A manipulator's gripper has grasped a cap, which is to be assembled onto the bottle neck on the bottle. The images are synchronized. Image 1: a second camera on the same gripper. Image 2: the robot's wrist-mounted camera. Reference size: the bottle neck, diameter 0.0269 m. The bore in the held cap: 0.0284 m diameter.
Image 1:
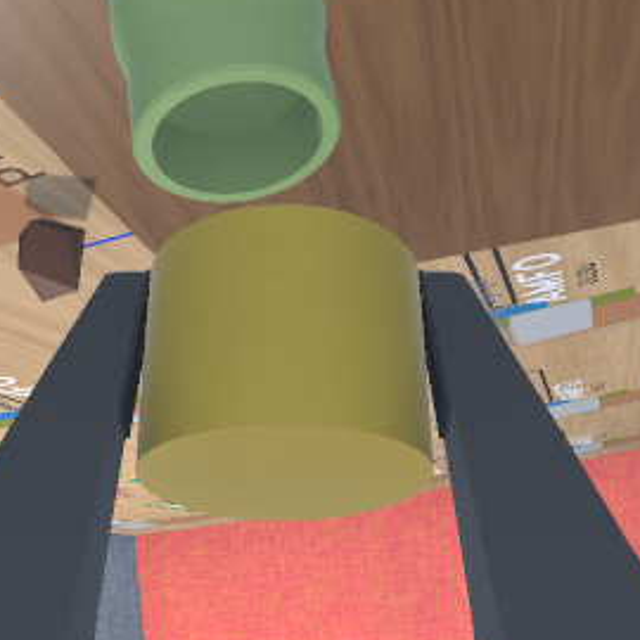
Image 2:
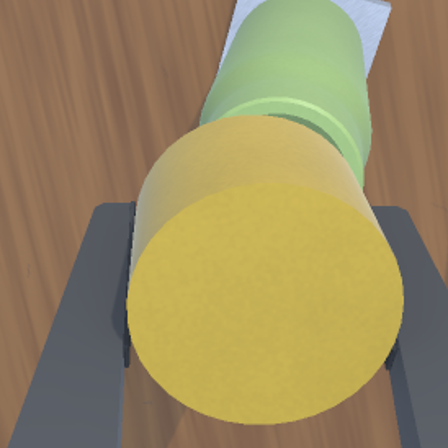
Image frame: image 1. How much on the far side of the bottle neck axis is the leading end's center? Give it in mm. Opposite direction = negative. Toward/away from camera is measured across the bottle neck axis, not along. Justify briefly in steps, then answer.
Image 1: leading end at (284, 280), bottle neck at (238, 141)
Image 2: leading end at (248, 223), bottle neck at (276, 181)
Let g be the gap along the axis, d the offset away from image 1's camera, and s the offset to the right in image 1
s ≈ 2.5 mm
In image 1 it looks 16.8 mm out along the axis: 0.77 g + 0.64 d - 0.01 s = 16.8
In image 2 it looks 6.2 mm out along the axis: 0.37 g - 0.92 d + 0.16 s = 6.2
Solving: g = 20.3 mm, d = 1.9 mm
So: 1.9
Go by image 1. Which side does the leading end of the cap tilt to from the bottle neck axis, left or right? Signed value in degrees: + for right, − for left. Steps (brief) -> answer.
Leading end at (284, 280)
20 mm back along its center line: (284, 442)
If it were straight, that would be at (314, 440)
The difference has a component of 29.7 px left
At about 9.44 px/mm, that's 29.7 / 9.44 = 3.1 mm
Its rear end leans asin(3.1 / 20) = 9° that way, so its leading end points right
So: 9
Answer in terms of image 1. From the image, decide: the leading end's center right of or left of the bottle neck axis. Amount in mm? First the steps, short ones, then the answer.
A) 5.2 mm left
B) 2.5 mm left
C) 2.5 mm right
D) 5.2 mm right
Leading end at (284, 280), bottle neck at (238, 141)
Gap along the axis ≈ 20.3 mm
Pushed straight on, it lands at (259, 146)
Its miss has a component of 19.8 px right
Scale that way ≈ 7.84 px/mm
Offset = 19.8 / 7.84 = 2.5 mm
So: C
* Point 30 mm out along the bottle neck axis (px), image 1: (274, 351)
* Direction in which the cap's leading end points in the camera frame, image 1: [0.00, -0.85, 0.53]
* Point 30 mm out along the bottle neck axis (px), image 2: (262, 266)
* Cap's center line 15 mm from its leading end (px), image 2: (258, 273)
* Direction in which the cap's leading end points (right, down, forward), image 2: [0.01, -0.41, 0.91]
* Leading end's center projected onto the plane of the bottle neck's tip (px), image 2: (260, 170)
